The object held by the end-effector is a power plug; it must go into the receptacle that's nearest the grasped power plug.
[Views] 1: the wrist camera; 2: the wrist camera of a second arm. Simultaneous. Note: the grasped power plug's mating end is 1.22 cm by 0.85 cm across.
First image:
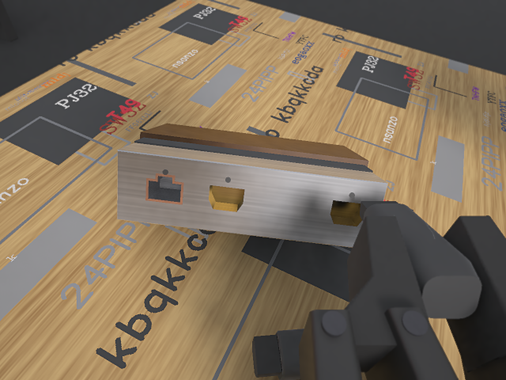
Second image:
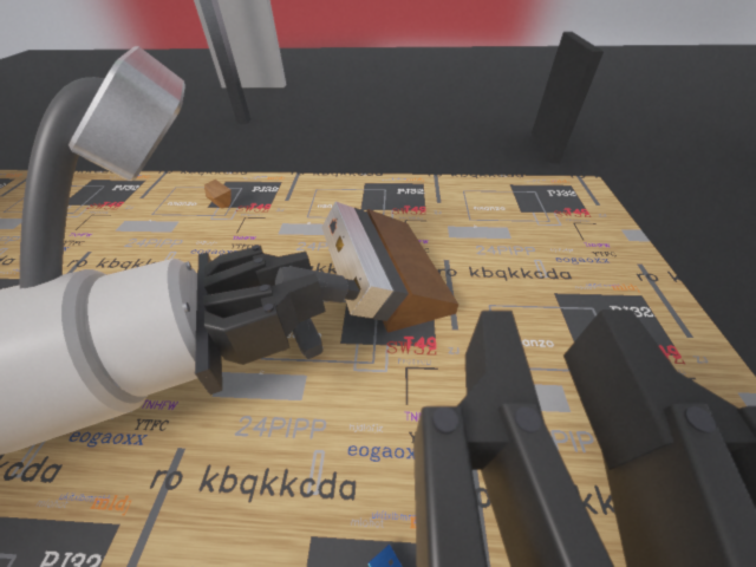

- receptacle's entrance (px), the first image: (347, 213)
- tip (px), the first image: (376, 212)
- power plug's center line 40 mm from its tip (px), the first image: (433, 277)
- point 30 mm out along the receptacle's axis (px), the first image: (375, 251)
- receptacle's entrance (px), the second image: (355, 287)
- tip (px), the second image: (354, 291)
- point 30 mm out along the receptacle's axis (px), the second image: (313, 278)
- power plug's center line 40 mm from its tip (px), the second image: (292, 281)
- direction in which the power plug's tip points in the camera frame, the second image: [0.83, 0.14, 0.54]
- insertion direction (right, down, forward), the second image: [0.81, 0.18, 0.56]
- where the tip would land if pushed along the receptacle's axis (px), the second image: (361, 292)
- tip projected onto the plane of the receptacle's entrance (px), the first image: (372, 207)
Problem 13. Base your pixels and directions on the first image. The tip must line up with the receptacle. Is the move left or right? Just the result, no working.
left
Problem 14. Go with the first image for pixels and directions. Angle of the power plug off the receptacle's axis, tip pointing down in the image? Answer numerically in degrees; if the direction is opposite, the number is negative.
-3
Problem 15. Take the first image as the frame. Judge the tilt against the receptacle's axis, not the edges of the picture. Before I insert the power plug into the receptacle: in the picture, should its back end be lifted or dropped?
Lifted
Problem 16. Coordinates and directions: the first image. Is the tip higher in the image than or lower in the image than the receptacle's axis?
higher
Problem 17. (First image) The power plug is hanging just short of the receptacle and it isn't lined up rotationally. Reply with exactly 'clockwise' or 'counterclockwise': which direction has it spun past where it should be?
counterclockwise
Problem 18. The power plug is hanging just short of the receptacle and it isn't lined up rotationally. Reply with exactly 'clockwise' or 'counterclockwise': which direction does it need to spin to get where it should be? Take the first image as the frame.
clockwise
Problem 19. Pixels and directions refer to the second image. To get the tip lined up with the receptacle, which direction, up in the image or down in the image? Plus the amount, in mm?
up, 3 mm
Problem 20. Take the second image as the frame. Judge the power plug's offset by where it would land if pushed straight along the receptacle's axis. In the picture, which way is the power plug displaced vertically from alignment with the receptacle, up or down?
Down
